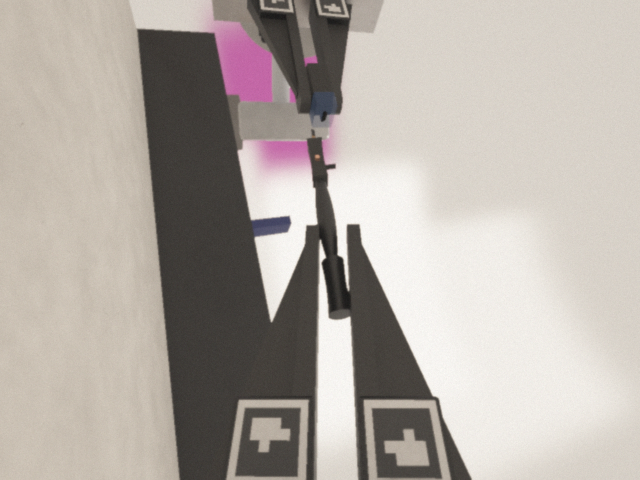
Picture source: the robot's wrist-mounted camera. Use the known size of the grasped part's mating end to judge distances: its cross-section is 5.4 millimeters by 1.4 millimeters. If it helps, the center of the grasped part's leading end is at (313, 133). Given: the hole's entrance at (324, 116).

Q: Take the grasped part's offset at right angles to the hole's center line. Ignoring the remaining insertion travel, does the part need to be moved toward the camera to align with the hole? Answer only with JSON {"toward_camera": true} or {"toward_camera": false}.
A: {"toward_camera": false}
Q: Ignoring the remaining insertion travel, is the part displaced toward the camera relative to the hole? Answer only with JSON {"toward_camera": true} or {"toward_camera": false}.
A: {"toward_camera": true}
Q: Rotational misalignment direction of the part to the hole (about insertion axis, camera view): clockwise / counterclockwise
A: counterclockwise
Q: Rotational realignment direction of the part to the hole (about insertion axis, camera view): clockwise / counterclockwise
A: clockwise
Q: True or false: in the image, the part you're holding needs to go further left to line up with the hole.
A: False
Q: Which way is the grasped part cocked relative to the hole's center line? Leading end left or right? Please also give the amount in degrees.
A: Right, 3°
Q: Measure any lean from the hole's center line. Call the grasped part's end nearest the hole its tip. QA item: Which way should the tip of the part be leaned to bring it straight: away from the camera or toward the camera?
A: The tip should be leaned 6° toward the camera.
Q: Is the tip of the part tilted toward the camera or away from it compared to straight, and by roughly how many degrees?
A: Away from the camera, 6°
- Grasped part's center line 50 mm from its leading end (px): (329, 243)
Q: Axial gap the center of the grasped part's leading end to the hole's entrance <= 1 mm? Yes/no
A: No
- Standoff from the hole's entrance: 10 mm
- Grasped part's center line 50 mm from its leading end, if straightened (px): (338, 247)
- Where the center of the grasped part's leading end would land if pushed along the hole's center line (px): (308, 115)
